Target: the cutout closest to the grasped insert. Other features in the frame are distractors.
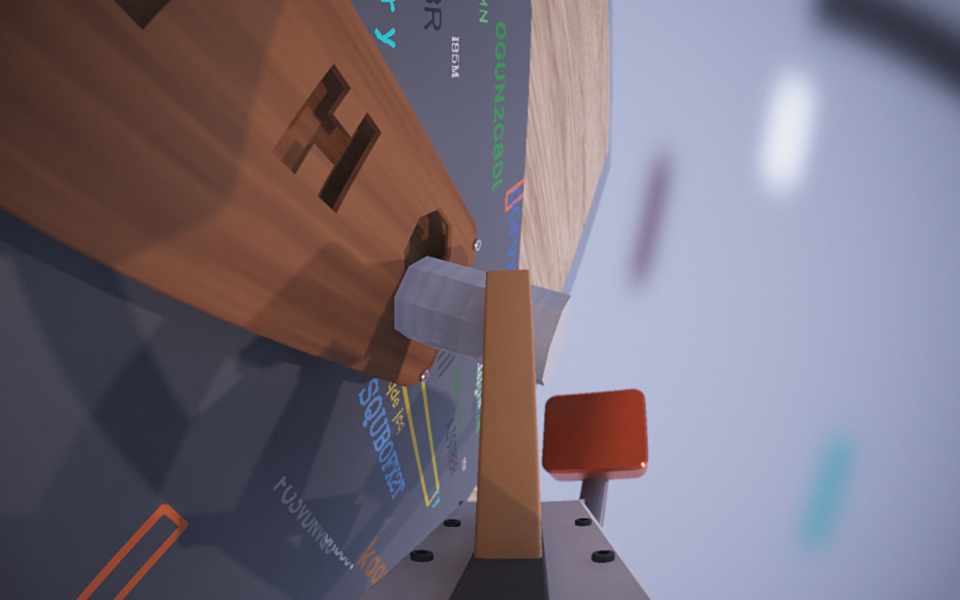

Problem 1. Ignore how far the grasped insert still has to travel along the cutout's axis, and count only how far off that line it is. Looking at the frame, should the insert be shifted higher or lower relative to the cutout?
Higher
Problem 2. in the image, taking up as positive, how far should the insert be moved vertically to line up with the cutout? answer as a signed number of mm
+13 mm
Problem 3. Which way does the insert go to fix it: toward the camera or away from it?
Away from the camera, 1 mm.
